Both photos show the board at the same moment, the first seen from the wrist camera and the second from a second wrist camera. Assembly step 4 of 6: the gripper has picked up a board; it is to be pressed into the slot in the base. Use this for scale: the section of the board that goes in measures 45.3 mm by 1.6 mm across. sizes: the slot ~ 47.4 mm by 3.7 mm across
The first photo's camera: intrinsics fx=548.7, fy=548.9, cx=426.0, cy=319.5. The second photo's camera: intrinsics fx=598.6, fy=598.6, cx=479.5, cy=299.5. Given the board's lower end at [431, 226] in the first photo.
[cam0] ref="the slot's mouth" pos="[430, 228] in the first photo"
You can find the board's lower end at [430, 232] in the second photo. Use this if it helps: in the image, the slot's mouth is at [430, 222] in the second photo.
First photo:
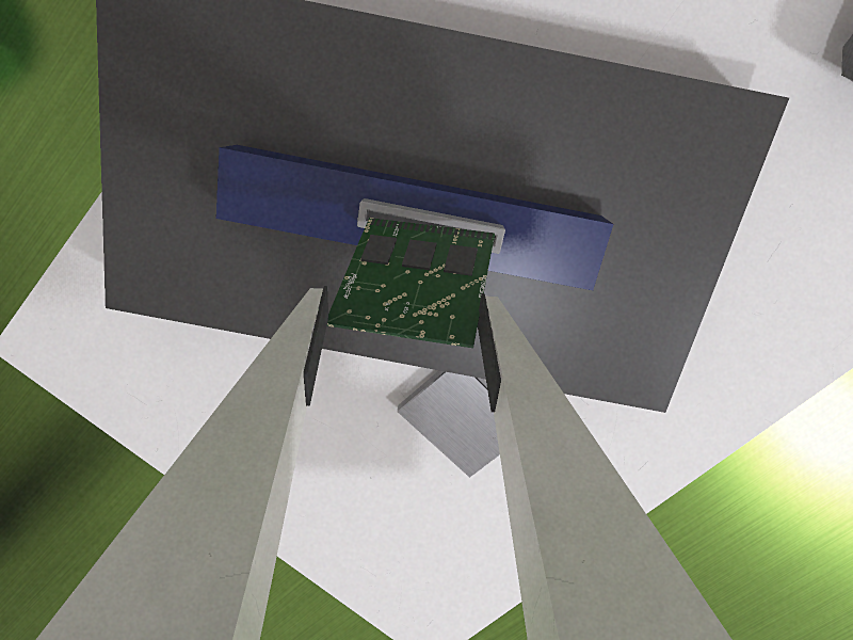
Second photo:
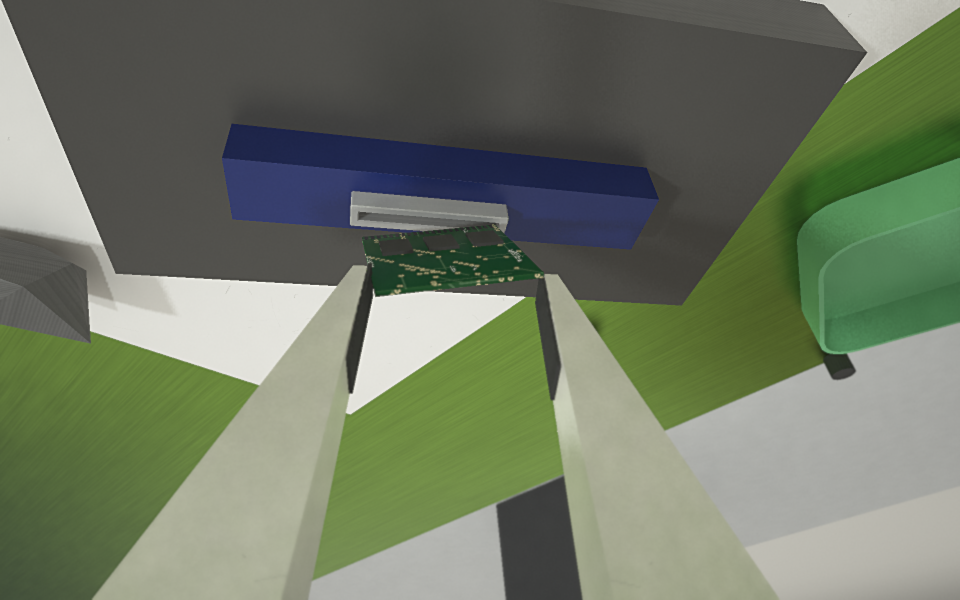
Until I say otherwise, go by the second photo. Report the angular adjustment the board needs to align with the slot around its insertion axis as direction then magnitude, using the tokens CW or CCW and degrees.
CW 8
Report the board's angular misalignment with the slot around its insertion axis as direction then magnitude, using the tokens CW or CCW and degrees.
CCW 8
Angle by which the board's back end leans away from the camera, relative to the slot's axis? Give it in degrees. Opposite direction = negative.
-29
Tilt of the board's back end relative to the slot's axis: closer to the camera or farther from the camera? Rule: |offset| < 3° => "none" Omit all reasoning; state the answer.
closer
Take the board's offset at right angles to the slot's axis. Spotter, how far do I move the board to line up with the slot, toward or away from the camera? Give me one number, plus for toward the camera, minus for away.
+1.3 mm
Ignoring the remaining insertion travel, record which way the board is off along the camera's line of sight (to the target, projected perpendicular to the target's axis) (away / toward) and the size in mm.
Away, 1.3 mm
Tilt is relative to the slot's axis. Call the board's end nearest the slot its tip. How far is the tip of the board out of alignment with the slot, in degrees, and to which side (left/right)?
9 degrees, left
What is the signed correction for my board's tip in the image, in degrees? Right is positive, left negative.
9°
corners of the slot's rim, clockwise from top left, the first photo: [366, 210], [496, 235], [493, 245], [365, 220]
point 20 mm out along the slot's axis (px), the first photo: [428, 240]
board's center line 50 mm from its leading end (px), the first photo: [398, 334]
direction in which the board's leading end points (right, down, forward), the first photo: [0.20, -0.75, 0.63]
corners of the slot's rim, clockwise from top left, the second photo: [359, 212], [499, 224], [497, 231], [358, 220]
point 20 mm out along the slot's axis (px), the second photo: [432, 266]
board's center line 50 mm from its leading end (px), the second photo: [461, 284]
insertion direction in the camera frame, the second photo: [-0.08, -0.78, 0.61]
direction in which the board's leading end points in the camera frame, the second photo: [-0.24, -0.37, 0.90]
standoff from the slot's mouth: 3.6 mm
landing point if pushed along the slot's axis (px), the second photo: [429, 225]
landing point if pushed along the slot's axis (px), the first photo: [431, 224]
